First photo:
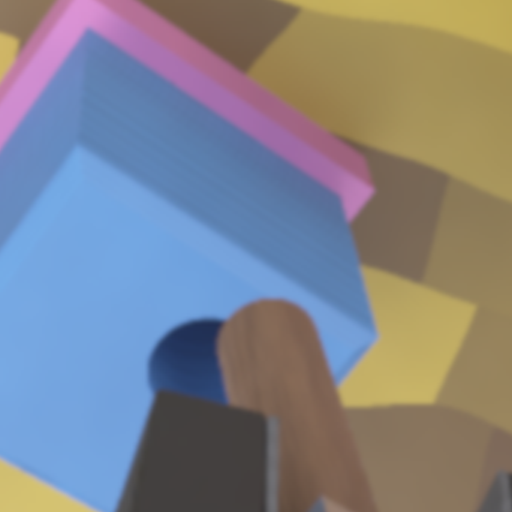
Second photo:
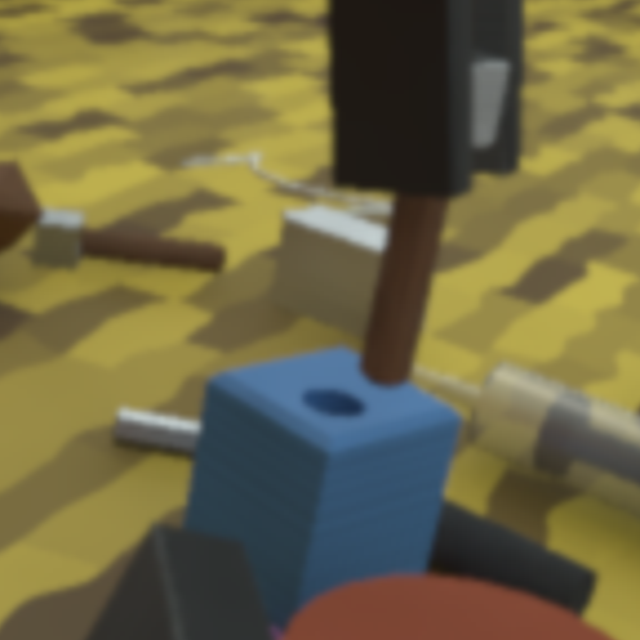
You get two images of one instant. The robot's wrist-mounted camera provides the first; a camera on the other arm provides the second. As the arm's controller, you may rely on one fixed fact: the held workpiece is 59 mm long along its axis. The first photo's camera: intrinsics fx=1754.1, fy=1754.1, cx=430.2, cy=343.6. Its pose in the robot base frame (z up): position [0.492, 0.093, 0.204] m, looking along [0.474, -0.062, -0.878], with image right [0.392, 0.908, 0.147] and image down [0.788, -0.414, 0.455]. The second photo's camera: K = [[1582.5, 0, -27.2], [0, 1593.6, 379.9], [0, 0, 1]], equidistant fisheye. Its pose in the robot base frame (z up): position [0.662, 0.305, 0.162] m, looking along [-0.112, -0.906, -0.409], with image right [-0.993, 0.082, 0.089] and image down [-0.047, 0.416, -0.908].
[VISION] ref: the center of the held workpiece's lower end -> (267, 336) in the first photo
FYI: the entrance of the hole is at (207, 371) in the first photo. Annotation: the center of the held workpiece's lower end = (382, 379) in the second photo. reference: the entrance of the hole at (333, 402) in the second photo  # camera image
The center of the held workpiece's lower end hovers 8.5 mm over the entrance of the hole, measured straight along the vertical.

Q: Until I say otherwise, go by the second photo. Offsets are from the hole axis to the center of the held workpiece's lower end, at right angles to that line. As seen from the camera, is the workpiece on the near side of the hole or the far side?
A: near
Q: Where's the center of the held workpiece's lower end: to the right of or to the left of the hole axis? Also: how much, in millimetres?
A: 8 mm right
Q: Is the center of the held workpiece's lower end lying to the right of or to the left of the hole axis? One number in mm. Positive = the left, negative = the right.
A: -8
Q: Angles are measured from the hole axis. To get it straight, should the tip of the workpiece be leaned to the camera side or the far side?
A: Lean it 3° to the camera side.
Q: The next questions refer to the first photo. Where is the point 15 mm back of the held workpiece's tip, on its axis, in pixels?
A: (287, 412)
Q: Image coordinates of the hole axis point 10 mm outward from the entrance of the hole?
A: (211, 422)
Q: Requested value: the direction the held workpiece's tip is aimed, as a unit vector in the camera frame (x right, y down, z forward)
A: [-0.20, -0.44, 0.88]
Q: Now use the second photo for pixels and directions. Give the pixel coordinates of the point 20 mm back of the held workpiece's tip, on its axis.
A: (406, 273)
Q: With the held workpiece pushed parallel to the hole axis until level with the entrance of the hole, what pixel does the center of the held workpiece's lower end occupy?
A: (373, 424)
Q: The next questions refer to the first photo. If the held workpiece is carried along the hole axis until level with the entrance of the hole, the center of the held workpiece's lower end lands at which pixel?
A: (261, 296)
